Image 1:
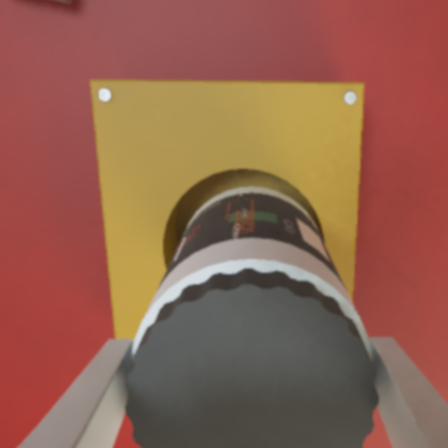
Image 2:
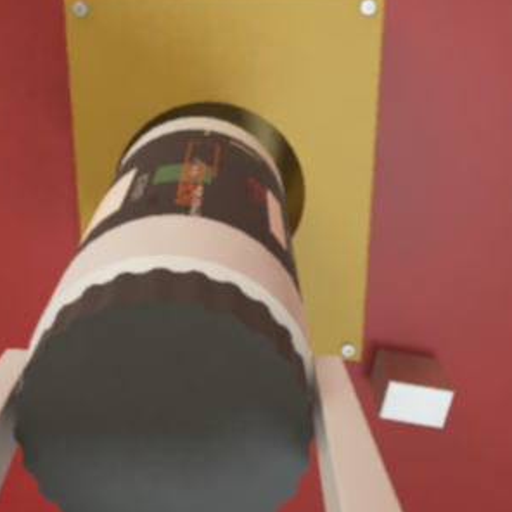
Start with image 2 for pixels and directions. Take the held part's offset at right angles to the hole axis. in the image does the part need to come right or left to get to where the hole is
right

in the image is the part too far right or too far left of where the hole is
too far left
